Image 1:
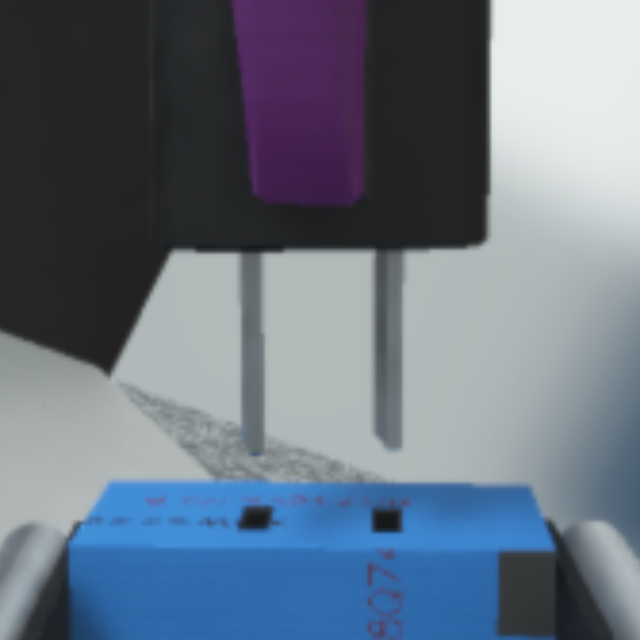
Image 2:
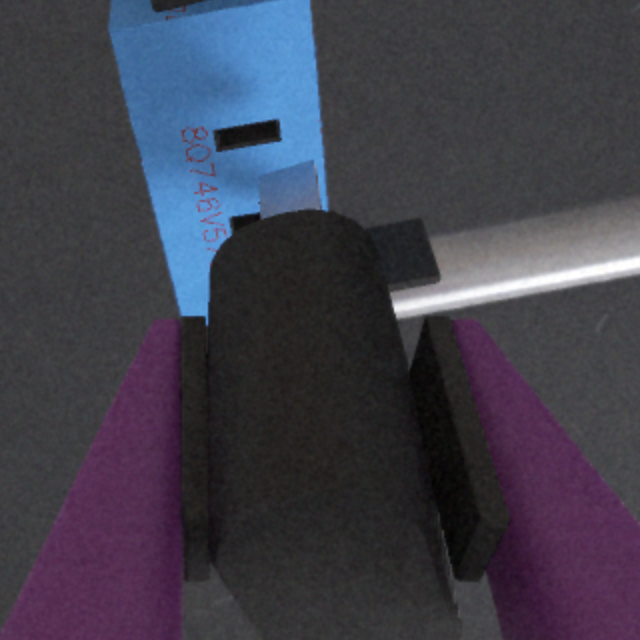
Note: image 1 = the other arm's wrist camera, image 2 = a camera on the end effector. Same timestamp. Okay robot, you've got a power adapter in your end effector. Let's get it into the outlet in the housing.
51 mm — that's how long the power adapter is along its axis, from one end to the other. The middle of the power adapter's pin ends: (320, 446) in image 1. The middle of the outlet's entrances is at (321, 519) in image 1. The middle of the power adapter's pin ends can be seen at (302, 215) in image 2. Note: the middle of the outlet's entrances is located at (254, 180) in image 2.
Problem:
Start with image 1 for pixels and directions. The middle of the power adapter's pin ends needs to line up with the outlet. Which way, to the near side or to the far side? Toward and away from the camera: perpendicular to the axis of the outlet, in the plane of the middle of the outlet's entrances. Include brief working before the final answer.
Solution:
Image 1: tip at (320, 446), outlet at (321, 519)
Image 2: tip at (302, 215), outlet at (254, 180)
Let g be the gap along the axis, d the offset away from image 1's camera, and s the offset to the right in image 1
s ≈ -0.1 mm
In image 1 it looks 6.7 mm out along the axis: 0.96 g + 0.3 d = 6.7
In image 2 it looks 5.1 mm across the axis (right is positive): -1.0 d - 0.07 s = 5.1
Solving: g = 8.6 mm, d = -5.1 mm
Final answer: Far side
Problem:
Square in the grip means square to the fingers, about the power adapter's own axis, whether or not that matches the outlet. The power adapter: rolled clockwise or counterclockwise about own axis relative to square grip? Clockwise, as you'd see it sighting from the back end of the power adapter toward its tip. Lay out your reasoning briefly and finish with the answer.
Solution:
Across its tip, its midline runs from (244, 448) to (395, 444)
Square in the fingers, that would run from (246, 442) to (395, 450)
So it's rolled about 21° counterclockwise
Final answer: Counterclockwise
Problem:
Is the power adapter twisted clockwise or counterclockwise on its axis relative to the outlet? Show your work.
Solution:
Across its tip, its midline runs from (244, 448) to (395, 444)
Matched to the outlet, that would run from (244, 445) to (397, 447)
So it's rolled about 10° counterclockwise
Final answer: Counterclockwise
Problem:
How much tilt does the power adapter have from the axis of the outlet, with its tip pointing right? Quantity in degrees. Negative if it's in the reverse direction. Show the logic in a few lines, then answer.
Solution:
Tip at (320, 446)
20 mm back along its center line: (320, 231)
If it were straight, that would be at (320, 232)
The difference has a component of 0.1 px right
At about 10.97 px/mm, that's 0.1 / 10.97 = 0.0 mm
Its back end leans asin(0.0 / 20) = 0° that way
Final answer: 0
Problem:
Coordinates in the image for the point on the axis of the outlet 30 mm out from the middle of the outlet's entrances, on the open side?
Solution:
(321, 211)
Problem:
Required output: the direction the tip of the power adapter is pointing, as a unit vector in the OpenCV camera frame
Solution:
[0.00, 0.99, 0.11]
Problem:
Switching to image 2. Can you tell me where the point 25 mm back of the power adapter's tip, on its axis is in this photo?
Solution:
(318, 370)
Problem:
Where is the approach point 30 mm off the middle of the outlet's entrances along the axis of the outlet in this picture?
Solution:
(271, 352)
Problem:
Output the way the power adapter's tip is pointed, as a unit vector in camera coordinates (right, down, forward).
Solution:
[0.03, -0.76, 0.65]
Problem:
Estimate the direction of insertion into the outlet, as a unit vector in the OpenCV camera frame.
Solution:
[0.00, -0.75, 0.66]
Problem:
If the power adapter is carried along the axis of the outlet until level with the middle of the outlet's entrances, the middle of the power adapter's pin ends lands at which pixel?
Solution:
(295, 172)
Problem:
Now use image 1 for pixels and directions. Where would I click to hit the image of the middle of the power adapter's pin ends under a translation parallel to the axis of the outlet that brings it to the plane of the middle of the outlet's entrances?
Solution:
(320, 535)
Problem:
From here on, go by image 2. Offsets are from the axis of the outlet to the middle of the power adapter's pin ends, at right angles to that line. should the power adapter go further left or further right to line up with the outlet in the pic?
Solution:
further left
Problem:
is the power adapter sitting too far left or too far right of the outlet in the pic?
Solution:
too far right
